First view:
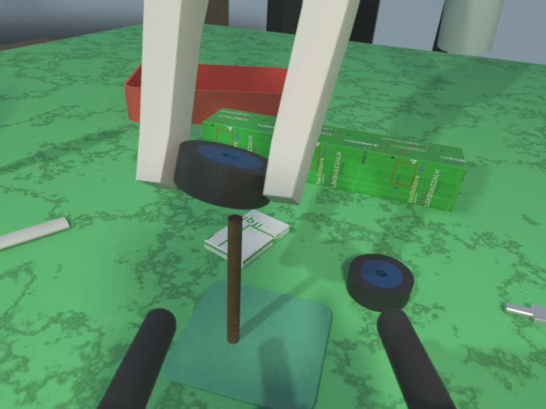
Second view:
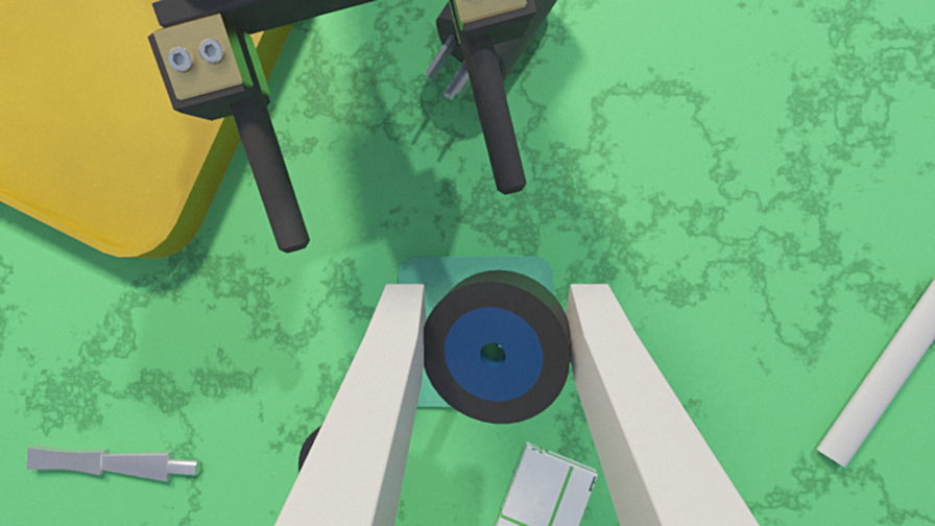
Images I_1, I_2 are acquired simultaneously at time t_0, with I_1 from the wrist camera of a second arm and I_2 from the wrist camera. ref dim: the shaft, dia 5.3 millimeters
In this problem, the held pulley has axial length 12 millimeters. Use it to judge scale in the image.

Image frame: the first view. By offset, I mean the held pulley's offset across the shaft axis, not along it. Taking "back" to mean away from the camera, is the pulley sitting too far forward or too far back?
too far forward
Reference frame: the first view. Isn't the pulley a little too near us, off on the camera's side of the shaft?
Yes
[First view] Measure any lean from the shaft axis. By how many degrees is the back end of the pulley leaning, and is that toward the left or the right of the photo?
13°, toward the right.
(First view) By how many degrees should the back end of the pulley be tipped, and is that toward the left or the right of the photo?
13°, toward the left.
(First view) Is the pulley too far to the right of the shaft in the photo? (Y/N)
N
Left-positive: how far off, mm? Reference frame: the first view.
4.3 mm
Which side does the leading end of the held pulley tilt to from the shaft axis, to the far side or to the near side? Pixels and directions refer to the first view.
Near side
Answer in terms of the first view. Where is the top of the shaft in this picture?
(235, 218)
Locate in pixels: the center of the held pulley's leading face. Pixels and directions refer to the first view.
(222, 189)
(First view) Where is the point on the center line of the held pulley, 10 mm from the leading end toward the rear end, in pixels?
(229, 161)
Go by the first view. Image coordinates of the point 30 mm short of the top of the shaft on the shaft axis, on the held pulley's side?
(236, 137)
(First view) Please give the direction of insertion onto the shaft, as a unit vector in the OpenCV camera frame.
[-0.07, 0.85, 0.52]
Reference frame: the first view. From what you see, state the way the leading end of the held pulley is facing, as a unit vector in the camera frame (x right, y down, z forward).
[-0.27, 0.90, 0.33]
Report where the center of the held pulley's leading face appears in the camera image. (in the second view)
(501, 335)
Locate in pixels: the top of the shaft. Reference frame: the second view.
(489, 341)
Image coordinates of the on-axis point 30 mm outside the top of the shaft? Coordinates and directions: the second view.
(482, 362)
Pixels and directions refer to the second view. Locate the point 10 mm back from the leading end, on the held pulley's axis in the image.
(494, 352)
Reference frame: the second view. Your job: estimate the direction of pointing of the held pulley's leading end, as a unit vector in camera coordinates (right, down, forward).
[0.23, -0.21, 0.95]
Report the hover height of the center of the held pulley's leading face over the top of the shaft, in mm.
12.4 mm
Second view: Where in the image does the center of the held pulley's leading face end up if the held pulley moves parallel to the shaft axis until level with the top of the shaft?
(502, 330)
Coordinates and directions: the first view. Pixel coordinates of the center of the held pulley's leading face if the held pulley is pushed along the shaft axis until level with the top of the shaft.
(222, 221)
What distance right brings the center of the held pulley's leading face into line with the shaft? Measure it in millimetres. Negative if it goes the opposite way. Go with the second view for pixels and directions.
-3.4
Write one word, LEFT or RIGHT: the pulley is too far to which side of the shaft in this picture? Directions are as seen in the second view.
RIGHT
